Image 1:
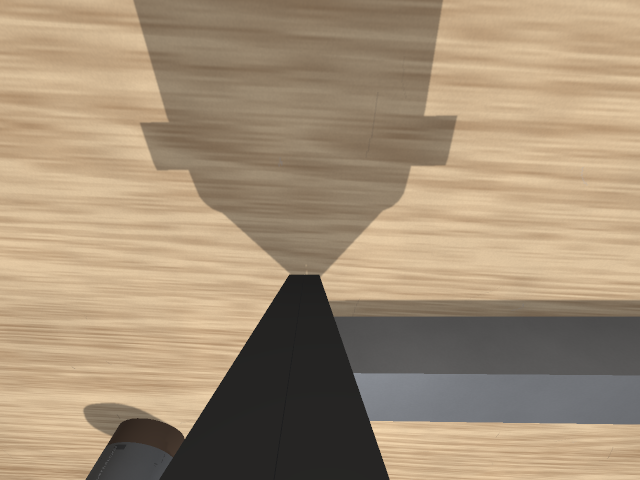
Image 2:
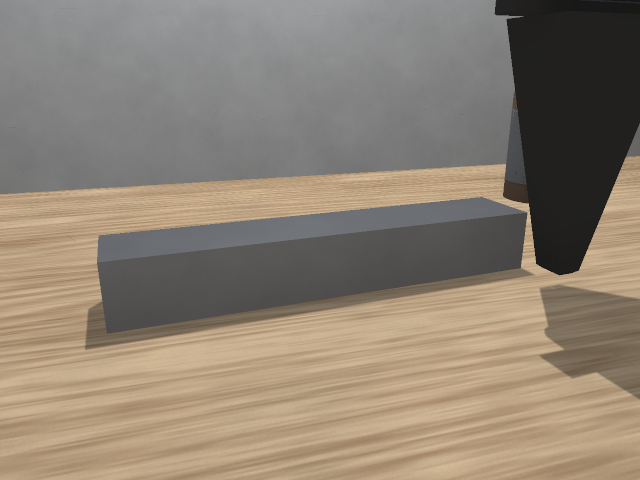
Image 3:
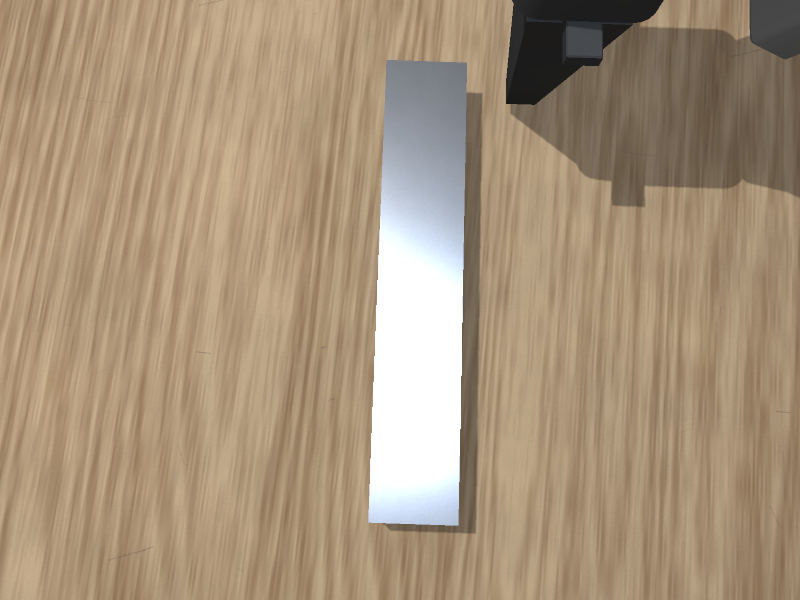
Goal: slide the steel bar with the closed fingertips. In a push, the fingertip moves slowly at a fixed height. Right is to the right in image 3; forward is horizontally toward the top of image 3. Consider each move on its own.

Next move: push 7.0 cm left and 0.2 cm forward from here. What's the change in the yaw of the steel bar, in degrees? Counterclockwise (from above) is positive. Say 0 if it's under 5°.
21

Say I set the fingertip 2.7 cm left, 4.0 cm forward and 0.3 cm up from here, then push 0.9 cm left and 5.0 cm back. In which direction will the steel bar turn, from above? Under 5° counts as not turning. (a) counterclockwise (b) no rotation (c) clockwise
b

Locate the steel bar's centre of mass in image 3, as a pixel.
(419, 286)
